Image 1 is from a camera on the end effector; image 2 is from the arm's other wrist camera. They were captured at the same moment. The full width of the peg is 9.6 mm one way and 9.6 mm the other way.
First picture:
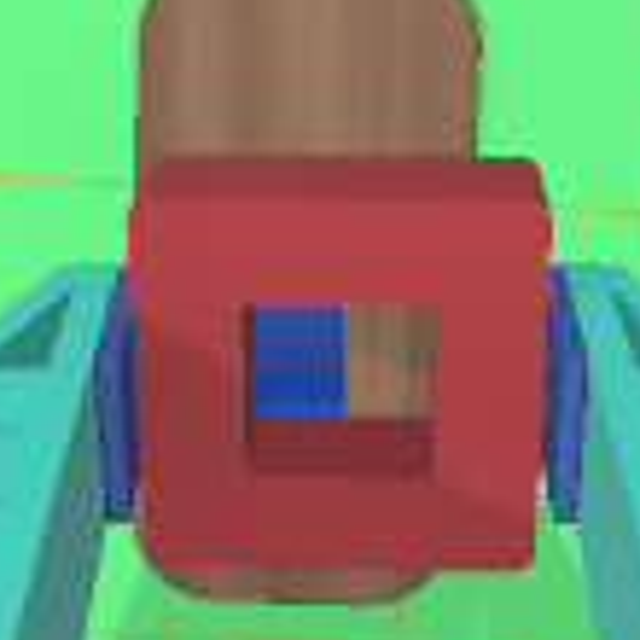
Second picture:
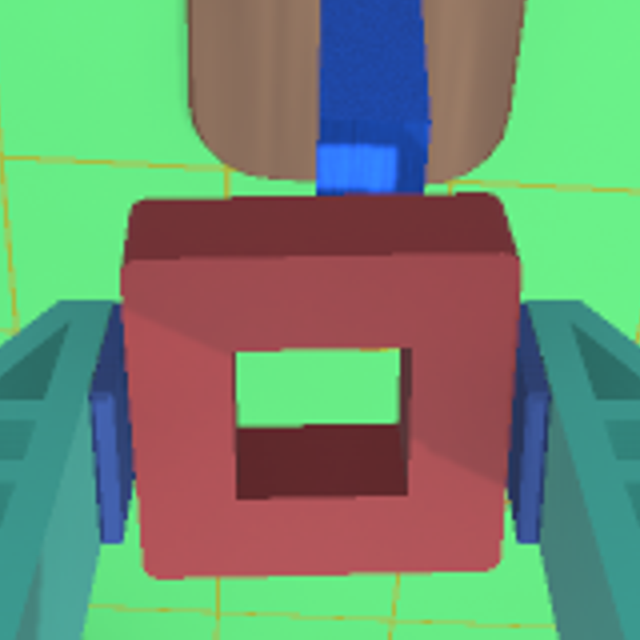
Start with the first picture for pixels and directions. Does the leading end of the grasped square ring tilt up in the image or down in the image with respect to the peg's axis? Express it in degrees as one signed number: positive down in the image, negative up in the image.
-9

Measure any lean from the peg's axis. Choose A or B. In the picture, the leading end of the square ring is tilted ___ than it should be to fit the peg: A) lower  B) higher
B

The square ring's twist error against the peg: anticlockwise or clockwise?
The twist error is anticlockwise.

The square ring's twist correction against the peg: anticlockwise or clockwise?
The twist correction is clockwise.

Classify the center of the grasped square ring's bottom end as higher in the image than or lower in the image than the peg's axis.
higher

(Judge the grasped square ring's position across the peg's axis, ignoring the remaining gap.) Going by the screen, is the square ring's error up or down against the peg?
The error is up on the screen.
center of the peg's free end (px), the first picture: (290, 425)
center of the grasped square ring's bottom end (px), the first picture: (343, 335)
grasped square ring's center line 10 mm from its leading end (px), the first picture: (339, 387)
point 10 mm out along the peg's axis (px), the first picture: (288, 459)
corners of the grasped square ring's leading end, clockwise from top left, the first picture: (146, 152), (541, 155), (525, 504), (164, 499)
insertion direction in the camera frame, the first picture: [-0.01, -0.26, 0.97]
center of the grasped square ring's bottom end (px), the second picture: (317, 355)
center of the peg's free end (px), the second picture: (372, 167)
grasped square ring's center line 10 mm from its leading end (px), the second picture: (321, 418)
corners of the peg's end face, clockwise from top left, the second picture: (320, 118), (431, 123), (421, 214), (315, 210)
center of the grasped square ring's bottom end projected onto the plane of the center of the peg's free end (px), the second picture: (319, 270)
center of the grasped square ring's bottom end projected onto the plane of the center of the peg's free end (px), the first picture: (342, 301)
